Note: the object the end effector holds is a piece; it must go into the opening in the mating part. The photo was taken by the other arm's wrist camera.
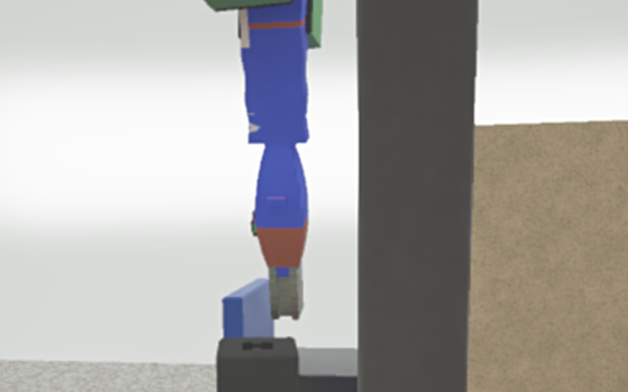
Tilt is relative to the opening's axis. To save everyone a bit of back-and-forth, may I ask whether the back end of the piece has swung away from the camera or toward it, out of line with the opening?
Toward
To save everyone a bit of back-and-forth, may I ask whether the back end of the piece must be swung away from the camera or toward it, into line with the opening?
Away
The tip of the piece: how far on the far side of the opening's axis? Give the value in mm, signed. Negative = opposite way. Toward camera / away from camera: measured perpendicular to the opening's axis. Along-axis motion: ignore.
-0.8
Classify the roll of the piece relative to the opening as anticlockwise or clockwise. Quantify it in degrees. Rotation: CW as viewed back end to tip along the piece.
Can't tell exactly from this view: somewhere between 36° clockwise and 8° clockwise. A closer look or another angle would help.
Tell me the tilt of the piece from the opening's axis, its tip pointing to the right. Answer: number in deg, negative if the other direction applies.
3
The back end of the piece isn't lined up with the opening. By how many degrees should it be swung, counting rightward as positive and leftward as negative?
+3°
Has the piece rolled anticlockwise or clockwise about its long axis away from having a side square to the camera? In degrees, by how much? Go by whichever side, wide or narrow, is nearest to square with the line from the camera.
Can't tell exactly from this view: probably between 31° clockwise and 3° clockwise. A closer look or another angle would help.
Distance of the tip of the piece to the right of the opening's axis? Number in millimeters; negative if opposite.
5.0
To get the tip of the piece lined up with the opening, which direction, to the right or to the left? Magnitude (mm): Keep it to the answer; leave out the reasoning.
left, 5.0 mm
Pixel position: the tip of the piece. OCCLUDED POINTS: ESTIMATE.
[287, 313]
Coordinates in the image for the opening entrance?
[257, 345]
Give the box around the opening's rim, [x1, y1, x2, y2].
[241, 341, 273, 349]
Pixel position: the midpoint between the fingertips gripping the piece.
[263, 22]
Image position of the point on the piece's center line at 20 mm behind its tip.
[281, 192]
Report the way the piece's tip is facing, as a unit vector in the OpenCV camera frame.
[0.06, 0.84, 0.54]
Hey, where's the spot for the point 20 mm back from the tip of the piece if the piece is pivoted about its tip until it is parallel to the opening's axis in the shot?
[286, 185]
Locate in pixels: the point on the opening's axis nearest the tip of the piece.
[256, 313]
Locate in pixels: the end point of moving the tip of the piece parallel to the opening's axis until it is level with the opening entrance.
[287, 346]
